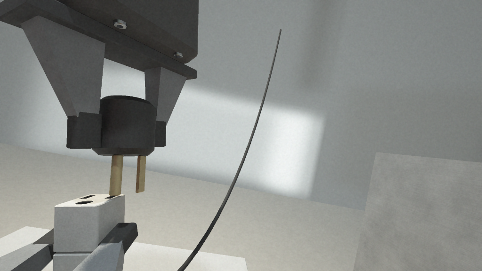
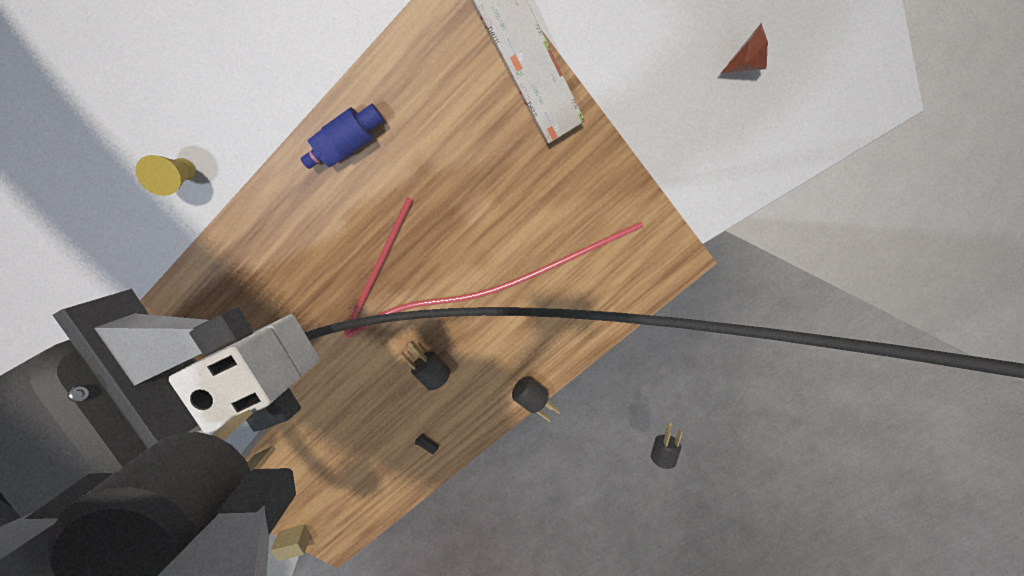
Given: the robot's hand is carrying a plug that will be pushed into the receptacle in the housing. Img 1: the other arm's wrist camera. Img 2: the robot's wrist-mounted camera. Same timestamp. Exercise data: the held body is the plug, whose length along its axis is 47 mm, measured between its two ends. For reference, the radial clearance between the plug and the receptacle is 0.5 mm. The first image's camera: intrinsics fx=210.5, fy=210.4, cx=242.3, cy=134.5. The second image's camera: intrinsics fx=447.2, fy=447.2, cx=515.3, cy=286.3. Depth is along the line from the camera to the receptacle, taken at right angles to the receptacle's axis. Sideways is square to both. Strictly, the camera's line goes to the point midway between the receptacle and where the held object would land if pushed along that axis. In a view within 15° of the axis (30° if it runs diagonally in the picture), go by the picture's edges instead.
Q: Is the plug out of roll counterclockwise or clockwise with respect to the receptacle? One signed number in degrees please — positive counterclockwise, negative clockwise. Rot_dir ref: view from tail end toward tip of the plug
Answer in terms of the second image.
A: 0
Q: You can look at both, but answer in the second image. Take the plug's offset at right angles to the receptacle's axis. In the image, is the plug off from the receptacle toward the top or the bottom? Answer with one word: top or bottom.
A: bottom
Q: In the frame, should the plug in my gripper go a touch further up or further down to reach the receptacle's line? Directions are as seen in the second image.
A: up
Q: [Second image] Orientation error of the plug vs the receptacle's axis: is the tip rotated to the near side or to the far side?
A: far side
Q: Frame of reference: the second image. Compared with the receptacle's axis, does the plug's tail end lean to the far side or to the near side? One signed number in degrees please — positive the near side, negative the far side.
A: +6
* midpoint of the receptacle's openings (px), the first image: (93, 199)
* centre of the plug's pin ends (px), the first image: (122, 193)
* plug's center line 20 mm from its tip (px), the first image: (124, 153)
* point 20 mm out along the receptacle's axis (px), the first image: (93, 159)
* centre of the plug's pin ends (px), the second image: (237, 441)
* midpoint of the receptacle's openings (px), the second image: (218, 391)
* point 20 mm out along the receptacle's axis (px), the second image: (168, 425)
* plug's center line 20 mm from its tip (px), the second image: (198, 481)
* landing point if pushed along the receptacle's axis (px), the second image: (243, 436)
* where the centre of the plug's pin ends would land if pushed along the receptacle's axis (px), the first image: (122, 199)
